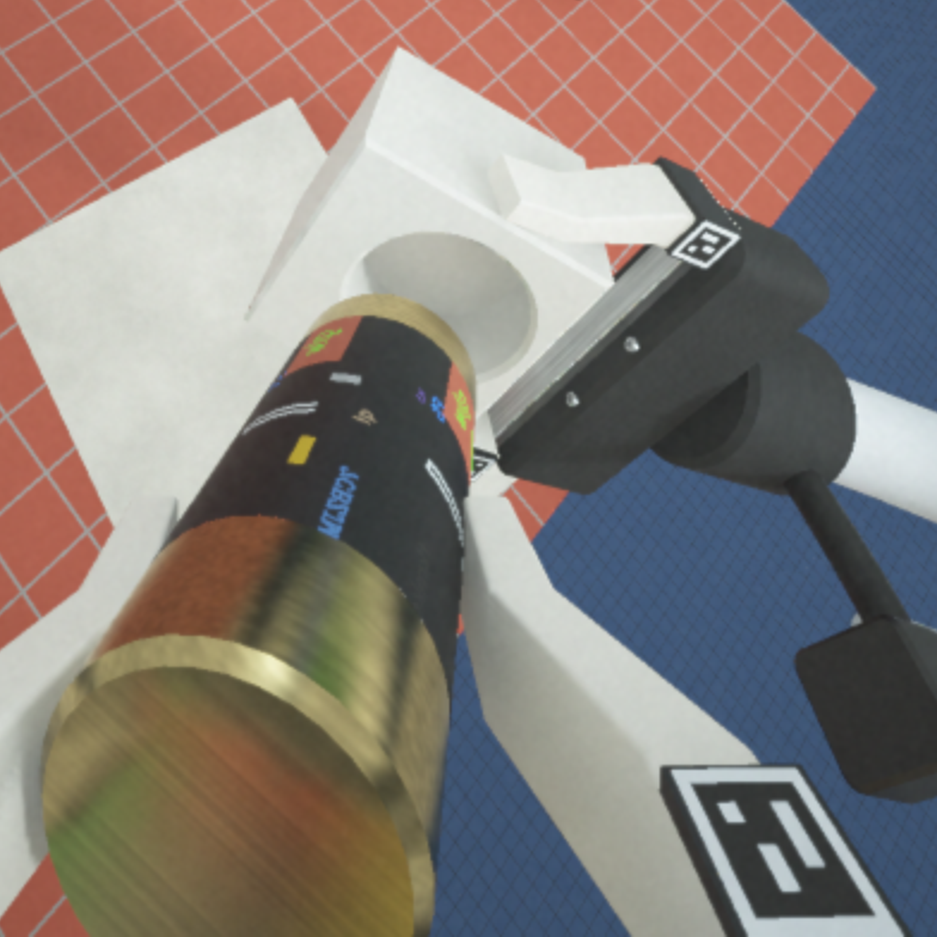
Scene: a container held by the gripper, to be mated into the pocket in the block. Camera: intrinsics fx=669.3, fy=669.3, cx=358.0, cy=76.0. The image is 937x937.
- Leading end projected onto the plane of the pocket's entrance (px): (400, 295)
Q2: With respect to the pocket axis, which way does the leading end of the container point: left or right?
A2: Right
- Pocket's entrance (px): (436, 313)
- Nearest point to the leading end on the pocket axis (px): (426, 401)
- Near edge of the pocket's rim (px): (448, 238)
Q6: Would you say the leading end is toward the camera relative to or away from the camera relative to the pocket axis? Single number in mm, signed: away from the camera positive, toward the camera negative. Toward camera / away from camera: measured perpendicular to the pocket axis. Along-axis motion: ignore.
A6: -4.6
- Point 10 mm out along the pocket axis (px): (433, 335)
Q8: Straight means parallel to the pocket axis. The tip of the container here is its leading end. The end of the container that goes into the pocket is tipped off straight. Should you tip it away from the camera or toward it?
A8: toward
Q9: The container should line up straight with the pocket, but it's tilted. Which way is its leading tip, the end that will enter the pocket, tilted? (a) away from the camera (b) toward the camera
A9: a
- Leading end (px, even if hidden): (385, 380)
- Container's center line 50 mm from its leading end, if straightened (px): (350, 567)
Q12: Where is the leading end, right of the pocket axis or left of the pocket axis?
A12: Left
